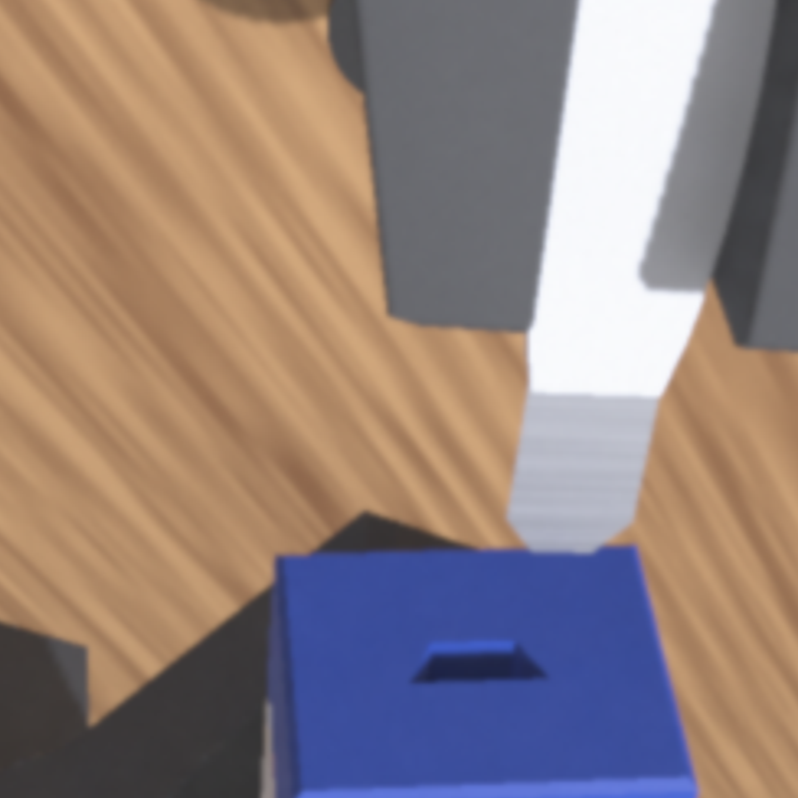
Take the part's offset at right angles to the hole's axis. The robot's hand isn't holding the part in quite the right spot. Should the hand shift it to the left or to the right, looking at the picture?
It should shift it to the left.
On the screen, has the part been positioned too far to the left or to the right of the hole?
It has been positioned too far to the right.
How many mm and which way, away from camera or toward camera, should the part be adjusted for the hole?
1 mm toward the camera.
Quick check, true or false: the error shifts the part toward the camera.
False
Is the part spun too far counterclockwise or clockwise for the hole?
Clockwise
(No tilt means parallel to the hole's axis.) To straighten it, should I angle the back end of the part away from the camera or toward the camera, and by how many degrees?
Toward the camera, 4.9 degrees
